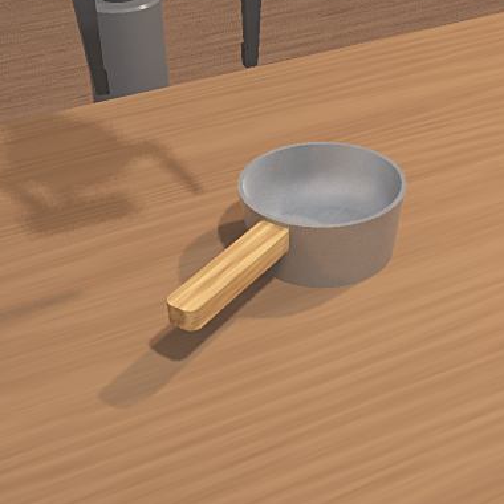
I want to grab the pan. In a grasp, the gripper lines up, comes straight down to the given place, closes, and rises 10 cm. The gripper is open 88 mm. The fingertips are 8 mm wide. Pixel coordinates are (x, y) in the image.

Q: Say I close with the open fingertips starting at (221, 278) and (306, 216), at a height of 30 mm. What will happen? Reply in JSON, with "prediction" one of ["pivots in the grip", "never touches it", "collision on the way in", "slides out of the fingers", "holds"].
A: {"prediction": "collision on the way in"}
